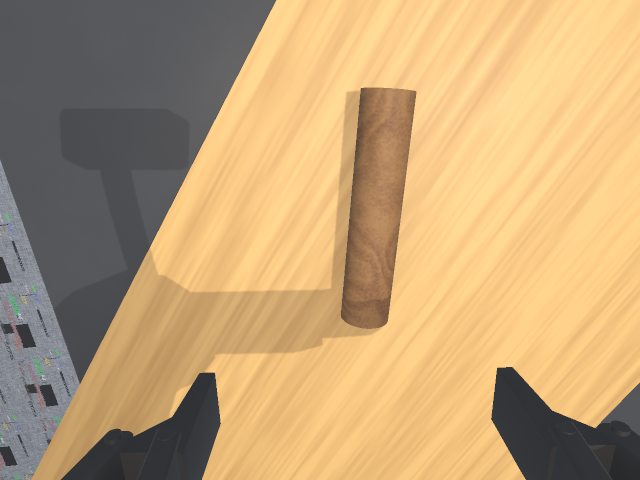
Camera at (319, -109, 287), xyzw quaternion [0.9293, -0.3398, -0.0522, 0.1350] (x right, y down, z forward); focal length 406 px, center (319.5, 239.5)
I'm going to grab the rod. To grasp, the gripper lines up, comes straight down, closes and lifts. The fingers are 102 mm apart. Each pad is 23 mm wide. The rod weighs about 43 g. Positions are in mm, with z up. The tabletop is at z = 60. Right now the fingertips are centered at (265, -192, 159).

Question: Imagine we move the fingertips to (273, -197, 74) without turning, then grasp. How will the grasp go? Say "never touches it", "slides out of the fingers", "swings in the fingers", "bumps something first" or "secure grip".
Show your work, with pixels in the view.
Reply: Open fingertips: (271, 298) and (450, 295)
Their height above the table: 14 mm
Way in: clear.
The fingers overlap it by 13 mm from their tips.
Width at the pads: 29 mm
Once gripped, the pads press on it about 5° from head-on.
Weight: about 43 g
Center of mass: (375, 212), 49 mm horizontally from the middle of where it's gripped
The pads can hold that.
Answer: secure grip
